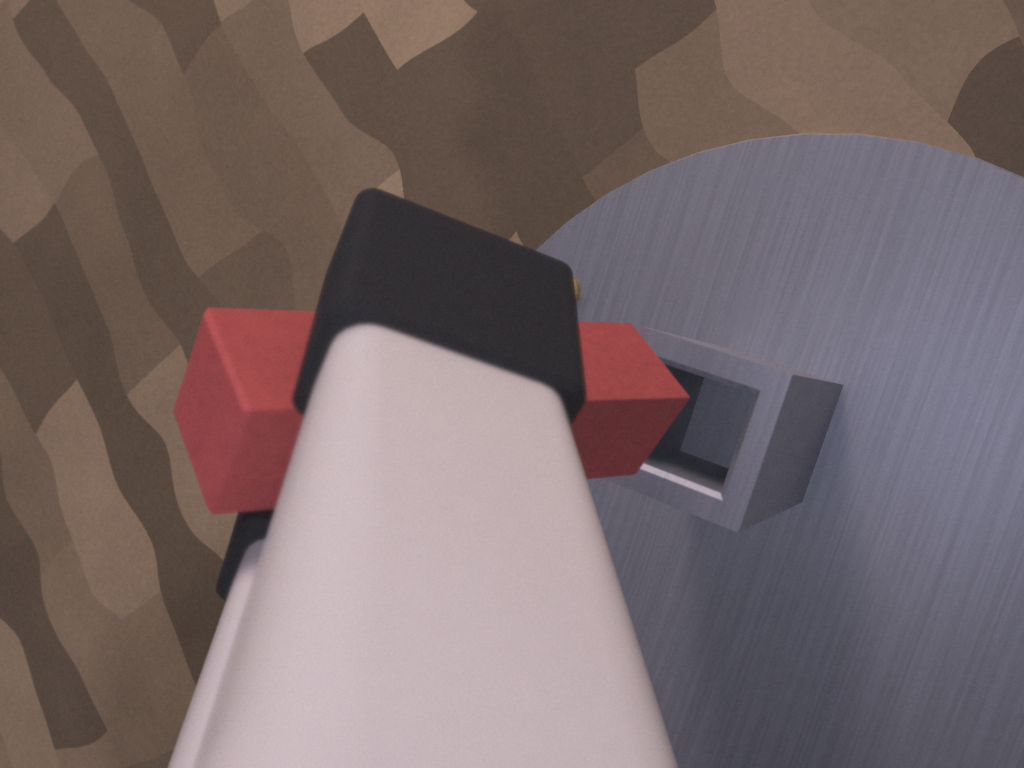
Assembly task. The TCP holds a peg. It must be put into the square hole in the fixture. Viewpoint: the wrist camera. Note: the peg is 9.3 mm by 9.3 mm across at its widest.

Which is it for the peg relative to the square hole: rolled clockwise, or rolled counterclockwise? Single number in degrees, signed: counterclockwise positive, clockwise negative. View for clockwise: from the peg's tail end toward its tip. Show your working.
Across its tip, its midline runs from (609, 362) to (664, 437)
Matched to the square hole, that would run from (601, 382) to (673, 416)
So it's rolled about 25° clockwise
So: -25

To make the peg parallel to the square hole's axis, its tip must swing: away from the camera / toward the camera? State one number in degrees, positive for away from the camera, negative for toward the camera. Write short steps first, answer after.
Tip at (636, 398)
30 mm back along its center line: (321, 407)
If it were straight, that would be at (472, 391)
The difference has a component of 177.0 px away from the camera
At about 13.24 px/mm, that's 177.0 / 13.24 = 13.4 mm
Its tail end leans asin(13.4 / 30) = 27° that way, so its tip points toward the camera
So: 27

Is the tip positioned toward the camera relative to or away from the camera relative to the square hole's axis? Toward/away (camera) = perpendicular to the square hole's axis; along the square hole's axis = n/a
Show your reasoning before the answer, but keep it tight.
Tip at (636, 398), square hole at (687, 426)
Gap along the axis ≈ 7.2 mm
Pushed straight in, it lands at (661, 399)
Its miss has a component of 26.1 px away from the camera
Scale that way ≈ 10.44 px/mm
Offset = 26.1 / 10.44 = 2.5 mm
So: Away

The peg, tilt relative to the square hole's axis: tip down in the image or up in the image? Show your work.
Tip at (636, 398)
30 mm back along its center line: (321, 407)
If it were straight, that would be at (472, 391)
The difference has a component of 15.1 px down in the image
At about 15.66 px/mm, that's 15.1 / 15.66 = 1.0 mm
Its tail end leans asin(1.0 / 30) = 2° that way, so its tip points up in the image
So: Up
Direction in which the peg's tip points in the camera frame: [0.79, -0.01, 0.61]
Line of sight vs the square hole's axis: 16°
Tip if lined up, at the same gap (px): (663, 427)
